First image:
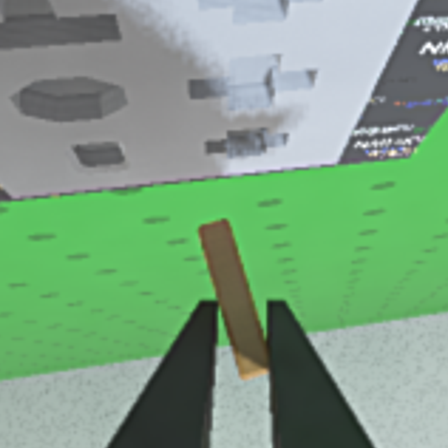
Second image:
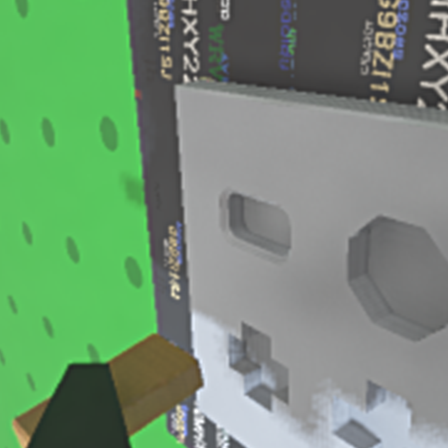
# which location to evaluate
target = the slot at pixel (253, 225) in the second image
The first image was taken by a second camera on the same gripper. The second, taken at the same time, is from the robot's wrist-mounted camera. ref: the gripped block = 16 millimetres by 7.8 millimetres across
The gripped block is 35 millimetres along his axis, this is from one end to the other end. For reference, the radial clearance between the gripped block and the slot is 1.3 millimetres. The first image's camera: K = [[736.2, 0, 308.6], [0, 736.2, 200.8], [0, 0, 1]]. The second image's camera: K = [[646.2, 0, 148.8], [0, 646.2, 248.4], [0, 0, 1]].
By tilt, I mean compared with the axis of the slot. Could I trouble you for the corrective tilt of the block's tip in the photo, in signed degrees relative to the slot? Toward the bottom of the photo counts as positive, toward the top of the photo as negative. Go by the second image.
+8°
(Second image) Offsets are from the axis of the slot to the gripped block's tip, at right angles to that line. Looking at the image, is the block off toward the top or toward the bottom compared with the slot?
It's off toward the bottom of the image.
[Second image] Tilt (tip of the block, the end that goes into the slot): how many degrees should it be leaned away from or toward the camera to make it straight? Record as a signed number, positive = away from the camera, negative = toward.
5°
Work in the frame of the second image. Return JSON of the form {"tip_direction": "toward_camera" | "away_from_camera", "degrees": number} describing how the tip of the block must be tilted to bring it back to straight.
{"tip_direction": "away_from_camera", "degrees": 5}
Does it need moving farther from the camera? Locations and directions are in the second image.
No.
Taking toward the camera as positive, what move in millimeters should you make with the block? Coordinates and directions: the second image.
14.7 mm
